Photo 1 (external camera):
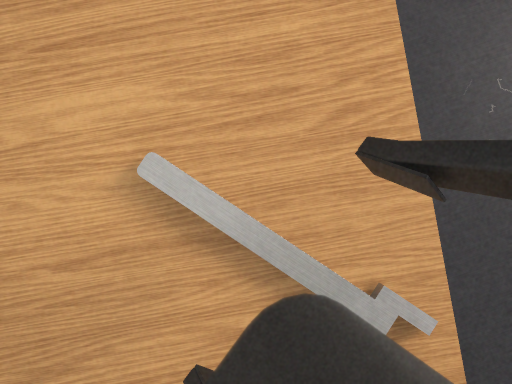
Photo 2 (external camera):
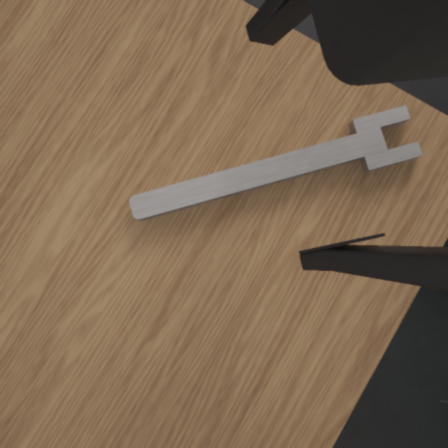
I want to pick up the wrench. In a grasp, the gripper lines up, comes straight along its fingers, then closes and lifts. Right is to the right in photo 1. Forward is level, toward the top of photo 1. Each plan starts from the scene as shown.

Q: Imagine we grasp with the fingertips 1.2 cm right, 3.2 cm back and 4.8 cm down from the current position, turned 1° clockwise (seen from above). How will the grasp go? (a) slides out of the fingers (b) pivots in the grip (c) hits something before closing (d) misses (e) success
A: e

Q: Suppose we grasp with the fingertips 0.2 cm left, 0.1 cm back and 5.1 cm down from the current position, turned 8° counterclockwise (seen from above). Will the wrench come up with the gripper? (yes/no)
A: yes

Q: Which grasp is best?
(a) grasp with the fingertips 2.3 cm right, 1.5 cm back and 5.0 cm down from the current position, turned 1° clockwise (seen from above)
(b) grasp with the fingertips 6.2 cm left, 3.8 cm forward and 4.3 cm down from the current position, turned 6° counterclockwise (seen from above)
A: (a)

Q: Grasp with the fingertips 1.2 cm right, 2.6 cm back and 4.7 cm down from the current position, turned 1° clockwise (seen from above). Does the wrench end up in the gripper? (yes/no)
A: yes

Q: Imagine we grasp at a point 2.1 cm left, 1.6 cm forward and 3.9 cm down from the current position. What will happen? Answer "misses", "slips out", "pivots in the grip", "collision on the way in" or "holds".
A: misses

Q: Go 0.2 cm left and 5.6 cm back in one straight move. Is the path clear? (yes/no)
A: yes

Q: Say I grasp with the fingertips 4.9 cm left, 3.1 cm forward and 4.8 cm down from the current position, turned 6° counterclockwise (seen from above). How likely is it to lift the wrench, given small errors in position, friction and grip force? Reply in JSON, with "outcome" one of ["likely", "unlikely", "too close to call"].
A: {"outcome": "too close to call"}
